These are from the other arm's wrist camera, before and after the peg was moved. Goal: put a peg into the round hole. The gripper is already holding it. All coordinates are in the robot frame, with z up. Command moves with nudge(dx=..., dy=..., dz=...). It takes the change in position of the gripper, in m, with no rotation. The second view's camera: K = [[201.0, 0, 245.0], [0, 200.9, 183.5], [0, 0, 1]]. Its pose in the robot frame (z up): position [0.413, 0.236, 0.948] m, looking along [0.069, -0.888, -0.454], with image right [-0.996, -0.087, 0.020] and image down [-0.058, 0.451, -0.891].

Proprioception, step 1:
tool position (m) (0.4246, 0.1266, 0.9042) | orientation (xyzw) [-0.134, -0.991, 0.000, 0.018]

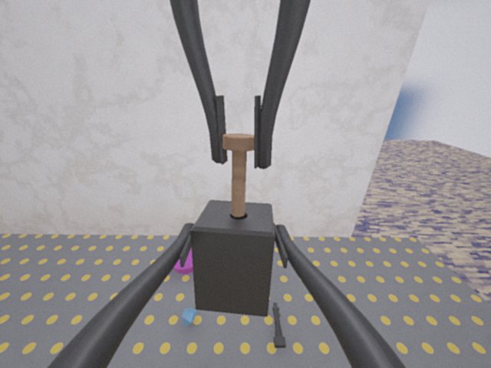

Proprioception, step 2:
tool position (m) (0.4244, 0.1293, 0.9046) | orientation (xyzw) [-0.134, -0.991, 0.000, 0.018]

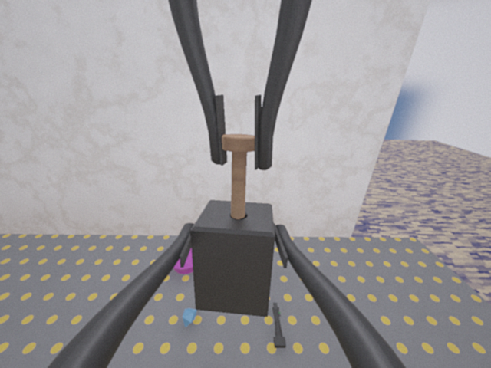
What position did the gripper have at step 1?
(0.4246, 0.1266, 0.9042)

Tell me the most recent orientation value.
[-0.134, -0.991, 0.000, 0.018]

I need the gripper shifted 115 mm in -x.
nudge(dx=-0.1150, dy=0.0000, dz=0.0000)
